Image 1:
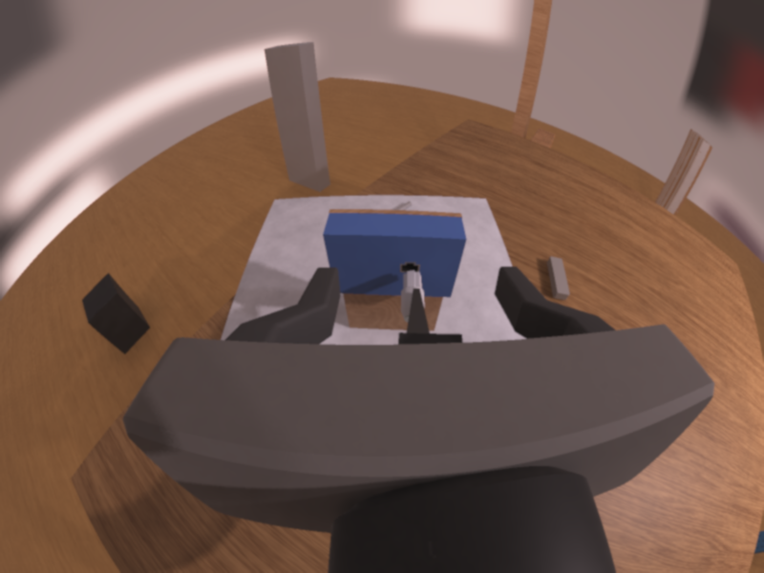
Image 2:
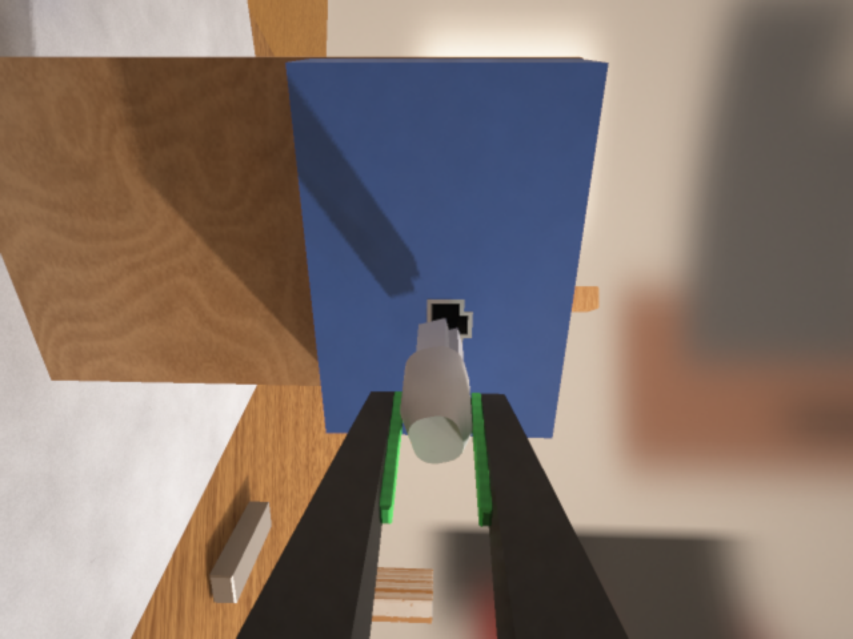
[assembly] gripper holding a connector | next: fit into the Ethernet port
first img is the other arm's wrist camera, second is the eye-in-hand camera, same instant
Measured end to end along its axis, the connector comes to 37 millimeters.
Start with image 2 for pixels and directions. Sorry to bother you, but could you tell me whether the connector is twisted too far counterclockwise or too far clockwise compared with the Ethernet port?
Counterclockwise

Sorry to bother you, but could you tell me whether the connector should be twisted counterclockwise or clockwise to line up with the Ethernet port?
Clockwise

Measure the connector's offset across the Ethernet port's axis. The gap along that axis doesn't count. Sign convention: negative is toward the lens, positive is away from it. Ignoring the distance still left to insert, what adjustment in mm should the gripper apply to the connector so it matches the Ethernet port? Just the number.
-1.8

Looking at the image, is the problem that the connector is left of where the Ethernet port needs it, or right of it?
It's left of it.
